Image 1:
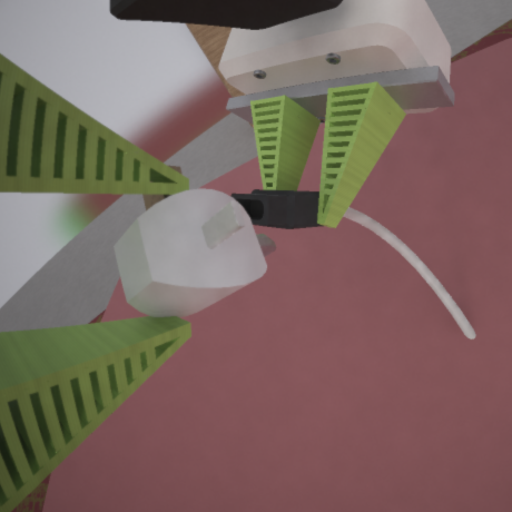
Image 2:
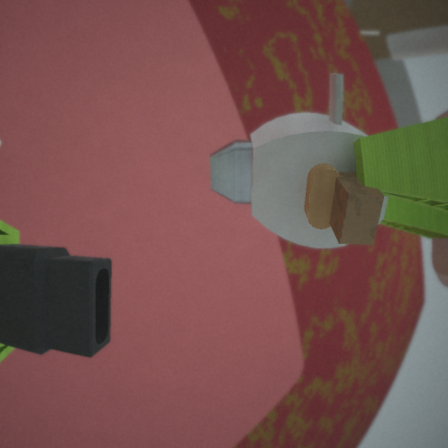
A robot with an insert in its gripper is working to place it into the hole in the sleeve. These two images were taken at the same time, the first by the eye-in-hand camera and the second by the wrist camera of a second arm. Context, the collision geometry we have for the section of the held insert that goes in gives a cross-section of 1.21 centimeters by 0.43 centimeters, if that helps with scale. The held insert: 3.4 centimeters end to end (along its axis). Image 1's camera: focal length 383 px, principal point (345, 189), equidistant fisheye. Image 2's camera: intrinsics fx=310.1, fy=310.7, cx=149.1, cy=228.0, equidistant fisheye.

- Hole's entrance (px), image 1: (247, 209)
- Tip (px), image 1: (265, 250)
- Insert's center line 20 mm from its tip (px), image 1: (194, 257)
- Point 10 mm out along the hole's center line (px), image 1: (222, 209)
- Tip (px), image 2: (211, 171)
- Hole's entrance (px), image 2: (102, 306)
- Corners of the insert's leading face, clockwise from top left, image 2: (210, 152), (212, 186), (211, 191), (209, 156)
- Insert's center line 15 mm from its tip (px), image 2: (289, 173)
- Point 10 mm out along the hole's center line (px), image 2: (156, 312)
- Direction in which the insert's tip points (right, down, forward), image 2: [-0.96, -0.03, 0.28]
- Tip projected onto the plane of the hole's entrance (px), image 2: (121, 172)
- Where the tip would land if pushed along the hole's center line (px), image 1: (312, 243)
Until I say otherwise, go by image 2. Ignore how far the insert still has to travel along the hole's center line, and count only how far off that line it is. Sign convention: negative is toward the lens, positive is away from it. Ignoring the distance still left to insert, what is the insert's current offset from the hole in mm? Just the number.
7.3
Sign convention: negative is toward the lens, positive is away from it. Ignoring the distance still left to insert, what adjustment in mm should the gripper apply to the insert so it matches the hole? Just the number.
-7.3
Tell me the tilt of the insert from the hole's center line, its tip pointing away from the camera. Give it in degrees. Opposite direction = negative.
1
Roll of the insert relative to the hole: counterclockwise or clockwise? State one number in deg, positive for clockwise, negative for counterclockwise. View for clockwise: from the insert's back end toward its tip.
-31
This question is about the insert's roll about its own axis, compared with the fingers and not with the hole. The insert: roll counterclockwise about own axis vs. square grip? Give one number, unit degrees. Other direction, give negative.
31
